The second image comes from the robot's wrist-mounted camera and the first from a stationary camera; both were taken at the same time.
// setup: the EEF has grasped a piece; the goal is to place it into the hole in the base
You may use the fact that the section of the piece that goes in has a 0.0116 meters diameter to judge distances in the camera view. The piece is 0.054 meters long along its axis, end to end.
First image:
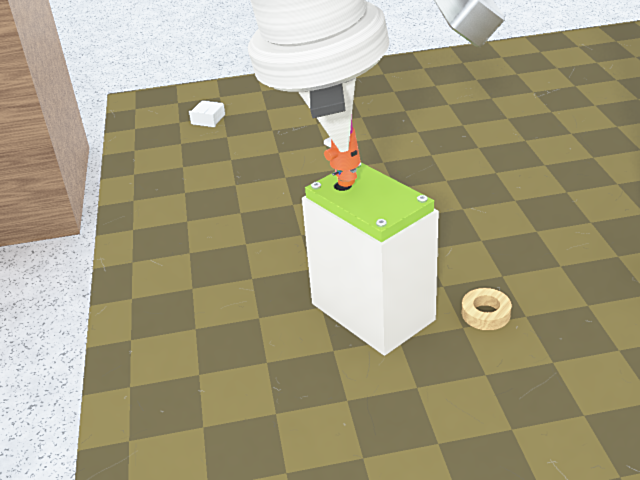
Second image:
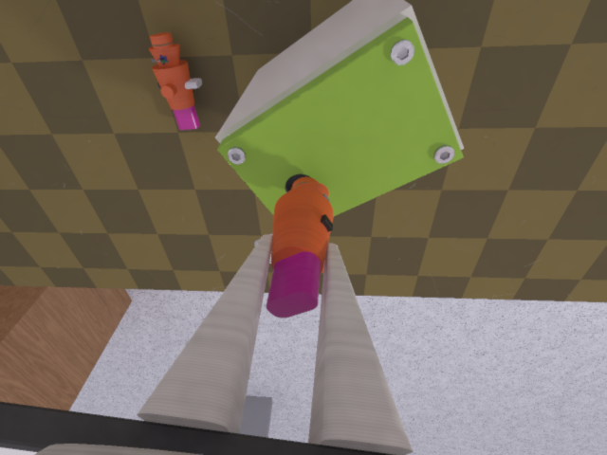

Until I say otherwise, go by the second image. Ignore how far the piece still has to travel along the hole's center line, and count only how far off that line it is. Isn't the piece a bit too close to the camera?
Yes

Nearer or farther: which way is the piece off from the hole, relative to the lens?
Nearer

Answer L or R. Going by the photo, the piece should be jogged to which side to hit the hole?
L

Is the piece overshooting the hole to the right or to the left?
right
